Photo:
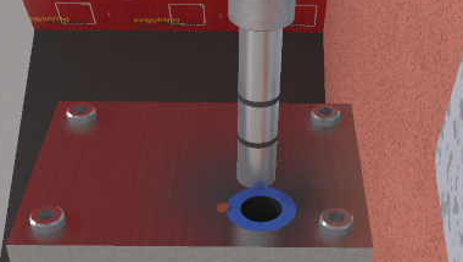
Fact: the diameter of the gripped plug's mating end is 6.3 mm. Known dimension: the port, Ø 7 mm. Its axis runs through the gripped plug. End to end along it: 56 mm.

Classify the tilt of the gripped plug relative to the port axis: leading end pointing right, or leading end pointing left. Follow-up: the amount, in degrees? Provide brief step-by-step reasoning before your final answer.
Leading end at (255, 181)
30 mm back along its center line: (261, 15)
If it were straight, that would be at (256, 15)
The difference has a component of 4.7 px right
At about 6.96 px/mm, that's 4.7 / 6.96 = 0.7 mm
Its tail end leans asin(0.7 / 30) = 1° that way, so its leading end points left
=> Left, 1 deg
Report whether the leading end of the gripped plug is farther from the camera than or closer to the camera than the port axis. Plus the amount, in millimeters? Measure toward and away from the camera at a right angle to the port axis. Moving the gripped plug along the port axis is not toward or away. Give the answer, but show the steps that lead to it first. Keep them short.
Leading end at (255, 181), port at (261, 208)
Gap along the axis ≈ 2.7 mm
Pushed straight in, it lands at (255, 194)
Its miss has a component of 14.7 px farther from the camera
Scale that way ≈ 3.73 px/mm
Offset = 14.7 / 3.73 = 3.9 mm
=> Farther, 3.9 mm
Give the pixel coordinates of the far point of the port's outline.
(261, 195)
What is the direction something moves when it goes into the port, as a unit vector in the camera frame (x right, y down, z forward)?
[-0.01, 0.77, 0.64]
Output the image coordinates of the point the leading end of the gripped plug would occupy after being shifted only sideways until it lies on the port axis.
(261, 196)
